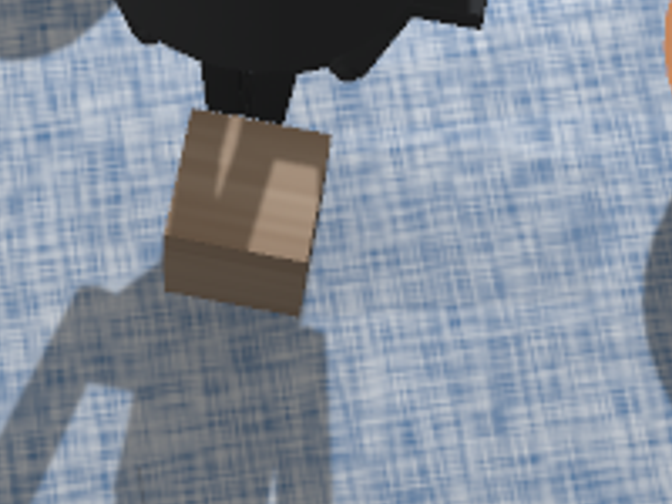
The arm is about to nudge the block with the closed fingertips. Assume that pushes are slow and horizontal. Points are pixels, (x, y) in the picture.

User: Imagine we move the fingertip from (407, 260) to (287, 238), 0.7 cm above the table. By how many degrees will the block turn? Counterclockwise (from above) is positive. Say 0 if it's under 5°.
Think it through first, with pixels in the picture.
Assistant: In the picture, it goes mostly left.
The center of mass is at (246, 214). Projected to the push's height, it's at (245, 230).
The push's line passes through the center of mass.
Pushing left, through the center of mass, slides it with almost no turn.
Answer: 0
